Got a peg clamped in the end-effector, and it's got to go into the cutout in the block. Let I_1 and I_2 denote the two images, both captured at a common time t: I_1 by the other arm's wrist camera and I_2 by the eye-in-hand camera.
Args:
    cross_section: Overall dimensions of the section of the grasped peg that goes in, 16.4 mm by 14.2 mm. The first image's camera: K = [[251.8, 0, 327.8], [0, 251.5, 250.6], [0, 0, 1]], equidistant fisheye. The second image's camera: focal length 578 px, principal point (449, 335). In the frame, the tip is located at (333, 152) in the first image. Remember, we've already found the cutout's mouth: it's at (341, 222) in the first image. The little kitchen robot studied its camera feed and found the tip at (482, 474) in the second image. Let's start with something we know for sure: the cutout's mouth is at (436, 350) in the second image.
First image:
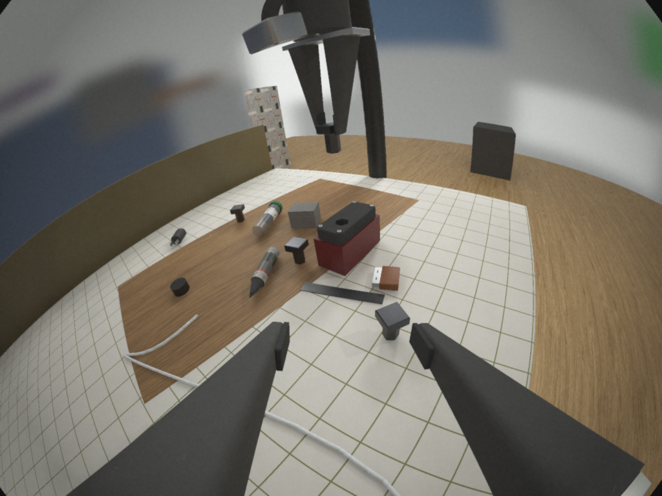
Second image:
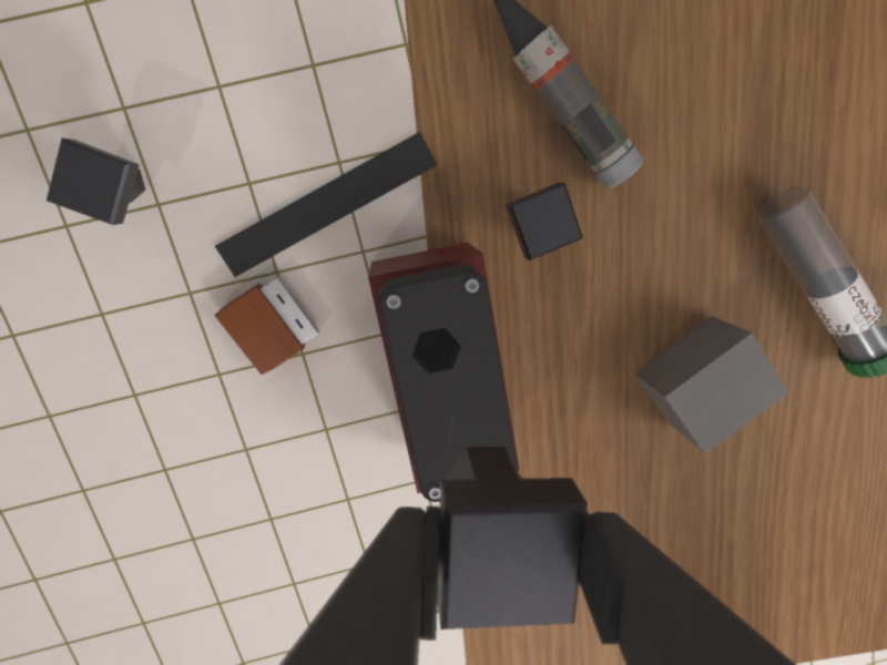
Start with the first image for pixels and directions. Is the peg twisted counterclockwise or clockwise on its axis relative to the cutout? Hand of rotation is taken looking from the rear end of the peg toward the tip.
clockwise
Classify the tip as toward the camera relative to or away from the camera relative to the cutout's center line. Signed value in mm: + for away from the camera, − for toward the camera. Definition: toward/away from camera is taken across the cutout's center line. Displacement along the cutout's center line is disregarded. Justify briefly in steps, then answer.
The first image: tip at (333, 152), cutout at (341, 222)
The second image: tip at (482, 474), cutout at (436, 350)
Let g be the gap along the axis, d the offset away from the first image's camera, and s the offset to the right in the first image
s ≈ 0.1 mm
In the first image it looks 77.5 mm out along the axis: 0.88 g + 0.47 d = 77.5
In the second image it looks 28.4 mm out along the axis: 0.29 g + 0.8 d + 0.53 s = 28.4
Solving: g = 85.7 mm, d = 4.4 mm
Answer: 4.4
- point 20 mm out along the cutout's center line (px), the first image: (340, 207)
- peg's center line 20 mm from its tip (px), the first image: (331, 134)
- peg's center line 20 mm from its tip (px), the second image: (500, 528)
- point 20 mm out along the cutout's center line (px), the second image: (441, 368)
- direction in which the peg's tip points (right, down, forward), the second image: [-0.10, -0.25, 0.96]
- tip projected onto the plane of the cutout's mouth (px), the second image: (445, 358)
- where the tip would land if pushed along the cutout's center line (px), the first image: (341, 220)
